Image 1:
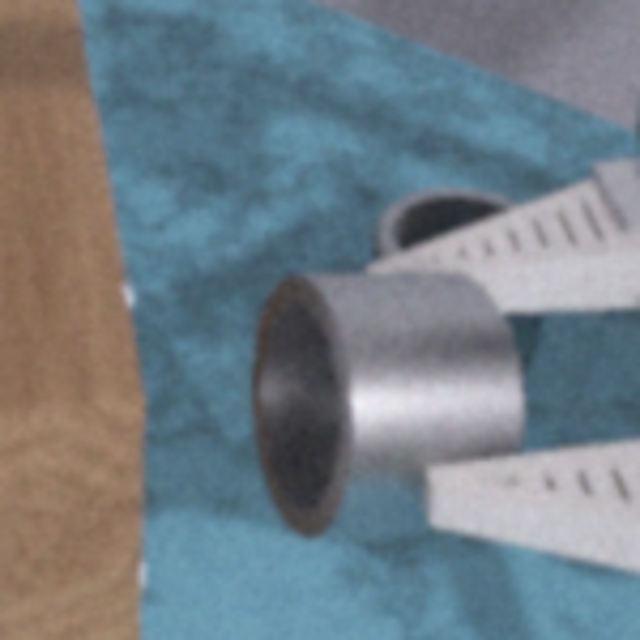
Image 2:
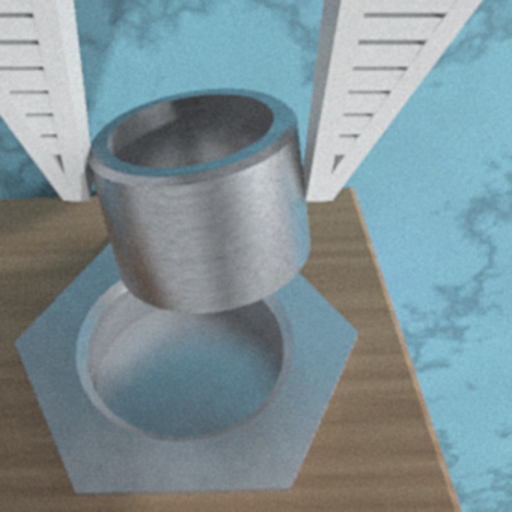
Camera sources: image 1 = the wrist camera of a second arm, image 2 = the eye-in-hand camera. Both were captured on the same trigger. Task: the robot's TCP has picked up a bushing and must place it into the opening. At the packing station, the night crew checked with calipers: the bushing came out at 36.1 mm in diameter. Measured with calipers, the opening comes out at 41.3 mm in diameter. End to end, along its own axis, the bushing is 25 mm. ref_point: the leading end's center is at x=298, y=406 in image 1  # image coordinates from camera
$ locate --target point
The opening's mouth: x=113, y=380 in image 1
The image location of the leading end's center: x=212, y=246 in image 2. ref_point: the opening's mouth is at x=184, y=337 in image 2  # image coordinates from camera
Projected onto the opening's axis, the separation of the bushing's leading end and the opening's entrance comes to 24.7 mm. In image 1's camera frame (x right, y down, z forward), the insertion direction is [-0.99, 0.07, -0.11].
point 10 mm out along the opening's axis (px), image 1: x=185, y=375
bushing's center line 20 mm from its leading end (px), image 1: x=429, y=399
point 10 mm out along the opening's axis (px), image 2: x=182, y=305
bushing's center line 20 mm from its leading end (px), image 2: x=195, y=152
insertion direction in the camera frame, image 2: [0.05, 0.82, 0.57]
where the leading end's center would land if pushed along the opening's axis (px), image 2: x=216, y=332
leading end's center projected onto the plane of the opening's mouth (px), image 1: x=118, y=419
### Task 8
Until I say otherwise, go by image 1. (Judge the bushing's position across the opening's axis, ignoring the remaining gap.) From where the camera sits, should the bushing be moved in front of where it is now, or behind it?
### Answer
behind
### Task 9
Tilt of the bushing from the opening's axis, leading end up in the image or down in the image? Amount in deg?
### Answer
up, 1.4°
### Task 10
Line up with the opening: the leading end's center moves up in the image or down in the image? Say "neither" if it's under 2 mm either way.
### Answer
up
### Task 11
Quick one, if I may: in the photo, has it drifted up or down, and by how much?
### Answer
Down, 5 mm
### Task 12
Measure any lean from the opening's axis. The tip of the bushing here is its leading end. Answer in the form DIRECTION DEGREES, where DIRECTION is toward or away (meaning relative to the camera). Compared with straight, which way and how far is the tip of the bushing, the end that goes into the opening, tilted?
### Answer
toward 11.0
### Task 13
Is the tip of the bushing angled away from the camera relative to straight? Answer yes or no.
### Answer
no
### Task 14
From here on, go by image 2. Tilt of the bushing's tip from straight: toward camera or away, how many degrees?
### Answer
Toward, 9.0°
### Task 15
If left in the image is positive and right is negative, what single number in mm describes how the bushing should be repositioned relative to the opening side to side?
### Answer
+7 mm
